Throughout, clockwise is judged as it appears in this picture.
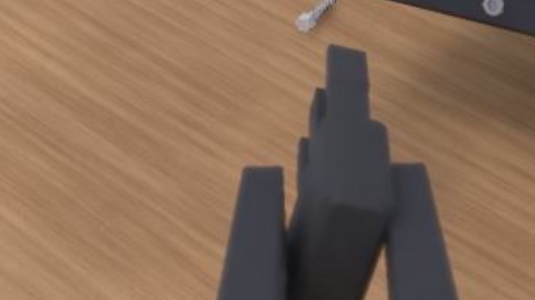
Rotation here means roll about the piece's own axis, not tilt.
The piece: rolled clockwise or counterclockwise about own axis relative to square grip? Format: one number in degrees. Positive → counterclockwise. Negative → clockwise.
-16

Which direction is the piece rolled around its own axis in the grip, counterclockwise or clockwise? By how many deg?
clockwise, 16°

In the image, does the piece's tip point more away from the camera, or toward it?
away
